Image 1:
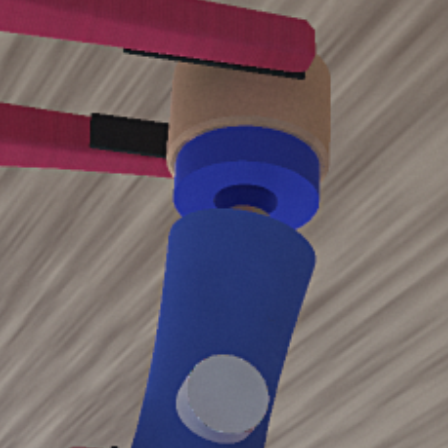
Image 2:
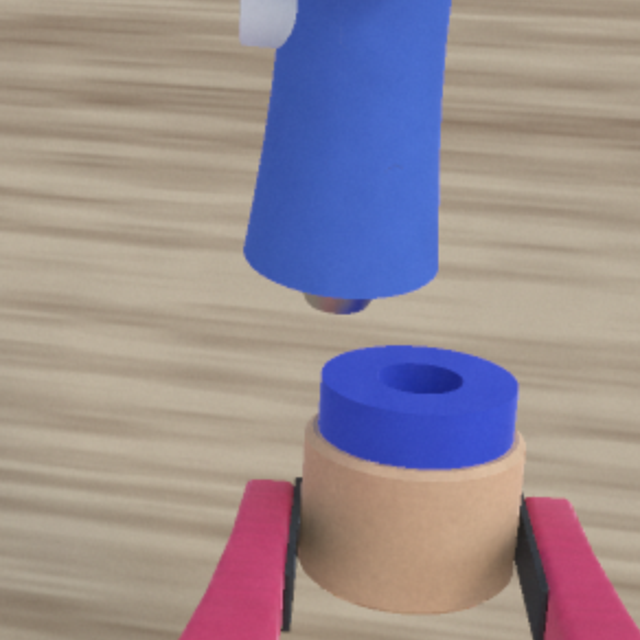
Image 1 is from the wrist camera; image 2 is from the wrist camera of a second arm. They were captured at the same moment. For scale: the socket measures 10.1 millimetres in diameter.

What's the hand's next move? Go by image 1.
Tilt the grasped part's back end 8° right, pivoting on its tip. Move the grasped part 1 mm left and 10 mm away from the camera. Then slide it straight in.
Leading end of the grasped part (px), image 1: (248, 218)
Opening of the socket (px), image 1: (245, 201)
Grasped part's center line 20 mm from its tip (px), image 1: (222, 336)
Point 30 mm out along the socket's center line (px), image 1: (237, 373)
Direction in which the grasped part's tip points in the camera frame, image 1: [0.23, -0.87, 0.44]
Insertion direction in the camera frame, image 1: [0.08, -0.89, 0.45]
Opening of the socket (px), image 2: (419, 378)
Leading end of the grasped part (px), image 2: (337, 300)
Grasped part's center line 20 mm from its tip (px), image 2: (353, 131)
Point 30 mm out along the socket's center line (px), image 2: (440, 120)
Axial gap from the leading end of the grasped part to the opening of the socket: 9 mm
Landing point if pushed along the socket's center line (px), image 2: (332, 379)
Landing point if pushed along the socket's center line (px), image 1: (251, 165)
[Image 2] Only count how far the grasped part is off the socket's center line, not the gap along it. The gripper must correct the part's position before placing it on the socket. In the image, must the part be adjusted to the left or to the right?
To the right
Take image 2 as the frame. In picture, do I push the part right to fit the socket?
Yes
